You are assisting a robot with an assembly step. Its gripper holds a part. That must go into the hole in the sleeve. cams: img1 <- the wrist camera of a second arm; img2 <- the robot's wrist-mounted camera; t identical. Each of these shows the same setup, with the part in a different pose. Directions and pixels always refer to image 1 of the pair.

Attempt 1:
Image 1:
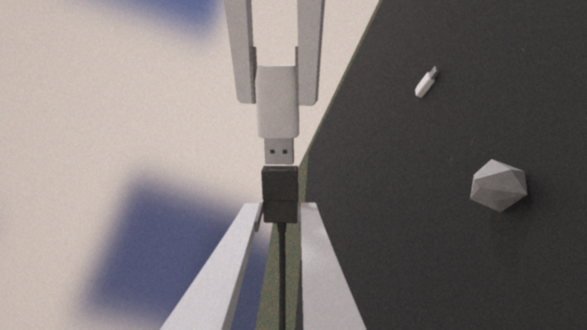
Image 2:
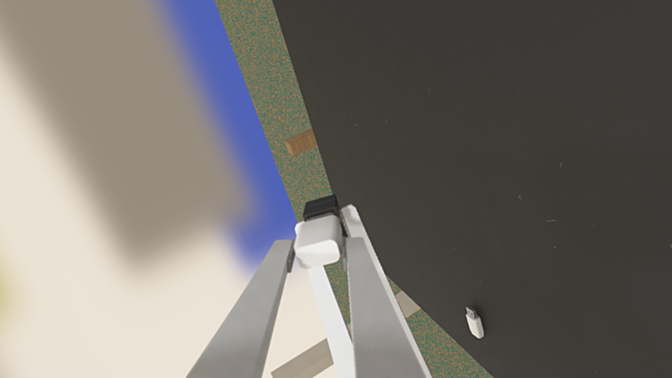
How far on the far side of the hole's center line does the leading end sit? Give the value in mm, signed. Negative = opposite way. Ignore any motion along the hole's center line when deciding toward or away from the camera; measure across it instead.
-0.1
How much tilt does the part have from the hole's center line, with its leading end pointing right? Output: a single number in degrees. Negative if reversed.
0.0
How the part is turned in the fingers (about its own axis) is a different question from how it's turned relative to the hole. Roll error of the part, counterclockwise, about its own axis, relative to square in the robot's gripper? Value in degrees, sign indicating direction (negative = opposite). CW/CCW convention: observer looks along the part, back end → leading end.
13.3
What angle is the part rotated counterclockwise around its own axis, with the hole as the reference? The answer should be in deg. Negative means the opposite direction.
-0.7
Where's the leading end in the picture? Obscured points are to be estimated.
(279, 162)

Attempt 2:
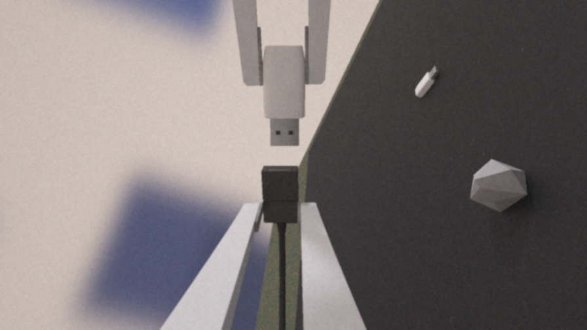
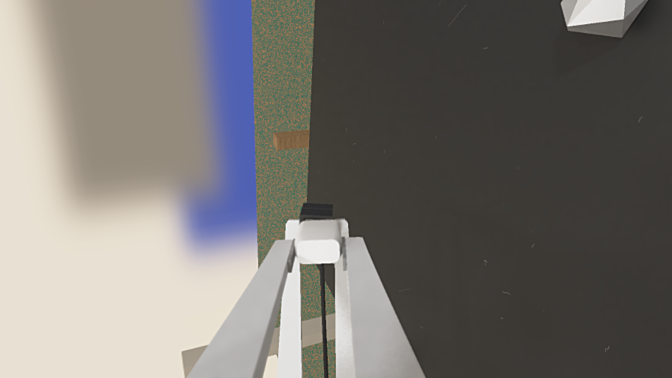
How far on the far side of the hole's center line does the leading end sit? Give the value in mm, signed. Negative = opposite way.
2.1
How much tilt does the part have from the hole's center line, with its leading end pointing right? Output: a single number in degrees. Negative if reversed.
-1.1
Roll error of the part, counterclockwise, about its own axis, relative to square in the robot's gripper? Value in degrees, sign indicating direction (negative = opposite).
-0.2
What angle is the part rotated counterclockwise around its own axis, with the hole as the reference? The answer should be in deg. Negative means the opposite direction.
5.2
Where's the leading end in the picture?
(284, 145)
